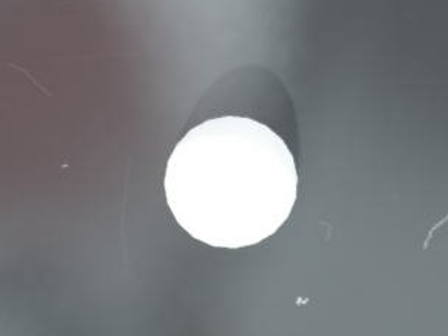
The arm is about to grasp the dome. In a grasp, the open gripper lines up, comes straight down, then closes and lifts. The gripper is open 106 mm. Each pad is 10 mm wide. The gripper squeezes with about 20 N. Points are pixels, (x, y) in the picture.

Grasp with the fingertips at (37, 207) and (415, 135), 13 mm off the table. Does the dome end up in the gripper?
No
